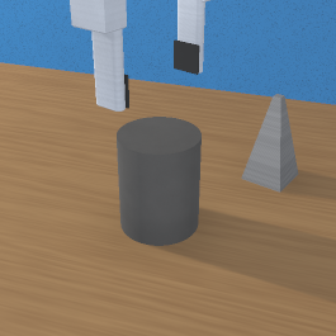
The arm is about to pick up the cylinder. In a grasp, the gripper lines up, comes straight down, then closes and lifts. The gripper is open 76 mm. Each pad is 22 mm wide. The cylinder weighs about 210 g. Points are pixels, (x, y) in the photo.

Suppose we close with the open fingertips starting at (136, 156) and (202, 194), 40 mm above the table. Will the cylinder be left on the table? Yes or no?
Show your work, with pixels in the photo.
Way in: clear.
The fingers overlap it by 37 mm from their tips.
Width at the pads: 60 mm
Once gripped, the pads press on it head-on.
Weight: about 210 g
Center of mass: (159, 179), 9 mm horizontally from the middle of where it's gripped
The pads can hold that.
Answer: No
